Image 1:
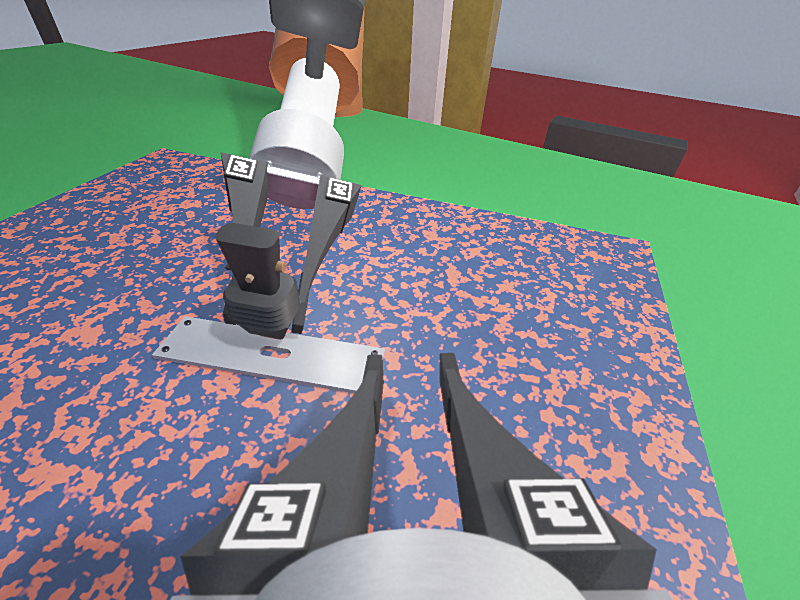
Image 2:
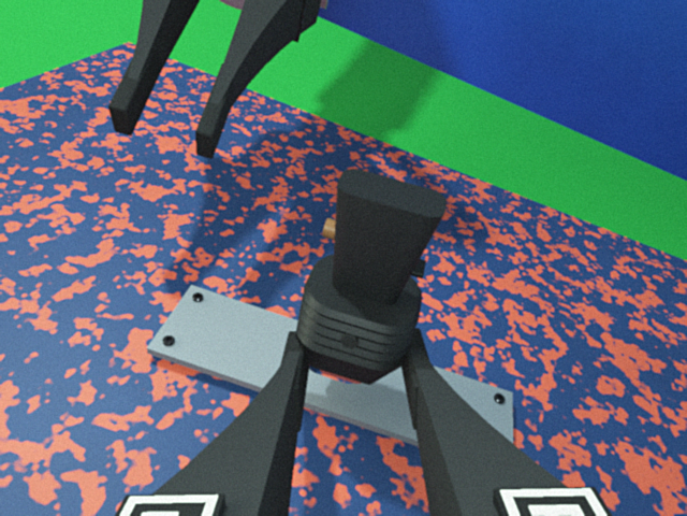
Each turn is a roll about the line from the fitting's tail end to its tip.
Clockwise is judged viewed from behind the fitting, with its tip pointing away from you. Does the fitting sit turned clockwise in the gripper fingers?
Yes
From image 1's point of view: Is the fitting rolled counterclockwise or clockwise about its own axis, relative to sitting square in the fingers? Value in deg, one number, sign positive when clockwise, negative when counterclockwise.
13
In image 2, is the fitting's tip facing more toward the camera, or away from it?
Away
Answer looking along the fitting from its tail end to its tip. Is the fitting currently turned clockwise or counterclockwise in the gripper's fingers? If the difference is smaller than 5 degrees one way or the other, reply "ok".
Clockwise
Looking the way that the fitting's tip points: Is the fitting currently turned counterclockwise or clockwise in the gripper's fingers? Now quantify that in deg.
13 degrees clockwise
